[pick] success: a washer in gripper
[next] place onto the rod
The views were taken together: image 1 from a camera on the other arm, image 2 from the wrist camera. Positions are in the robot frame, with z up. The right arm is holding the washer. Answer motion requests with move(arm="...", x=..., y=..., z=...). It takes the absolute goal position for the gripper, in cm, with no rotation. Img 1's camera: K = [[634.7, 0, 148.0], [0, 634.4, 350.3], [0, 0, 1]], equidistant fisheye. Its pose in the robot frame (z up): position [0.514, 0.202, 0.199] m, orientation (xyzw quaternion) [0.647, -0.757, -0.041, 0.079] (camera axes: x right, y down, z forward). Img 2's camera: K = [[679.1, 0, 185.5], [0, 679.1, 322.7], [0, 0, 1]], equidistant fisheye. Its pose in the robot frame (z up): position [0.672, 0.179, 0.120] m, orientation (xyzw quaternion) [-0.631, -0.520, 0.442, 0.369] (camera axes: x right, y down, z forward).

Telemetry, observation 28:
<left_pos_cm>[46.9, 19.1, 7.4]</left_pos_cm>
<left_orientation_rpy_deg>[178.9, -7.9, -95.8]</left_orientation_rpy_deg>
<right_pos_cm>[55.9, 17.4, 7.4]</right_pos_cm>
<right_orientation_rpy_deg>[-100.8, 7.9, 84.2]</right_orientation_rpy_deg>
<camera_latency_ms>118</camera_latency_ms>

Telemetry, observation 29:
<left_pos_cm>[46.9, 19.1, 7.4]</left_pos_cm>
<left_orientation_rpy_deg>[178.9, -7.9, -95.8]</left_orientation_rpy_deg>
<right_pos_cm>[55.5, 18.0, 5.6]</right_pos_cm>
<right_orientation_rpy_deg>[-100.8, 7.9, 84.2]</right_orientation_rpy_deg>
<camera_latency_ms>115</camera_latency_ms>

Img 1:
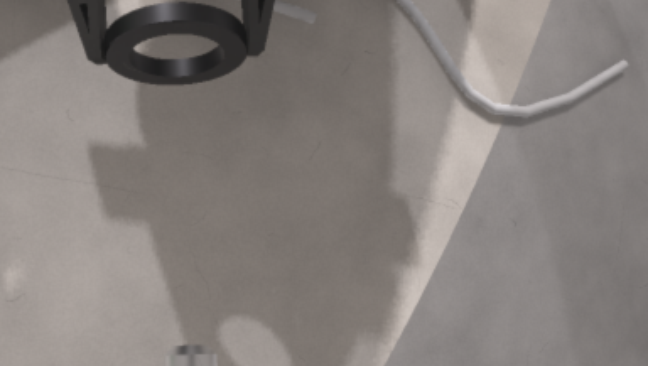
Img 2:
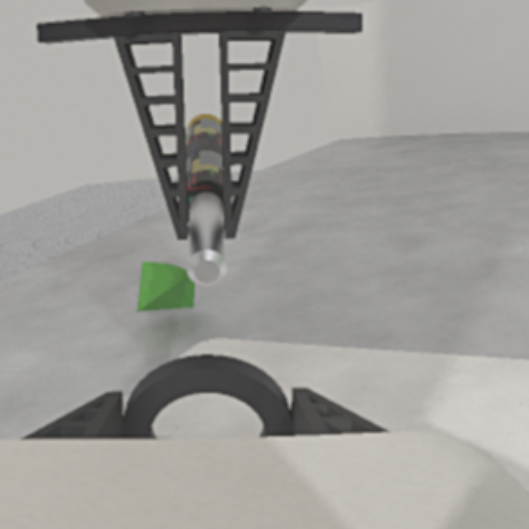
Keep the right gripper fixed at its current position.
move(arm="right", x=55.5, y=18.0, z=5.6)
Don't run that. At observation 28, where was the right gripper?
[55.9, 17.4, 7.4]
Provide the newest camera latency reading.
115 ms
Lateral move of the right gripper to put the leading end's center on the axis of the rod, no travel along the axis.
move(arm="right", x=55.5, y=18.0, z=5.6)
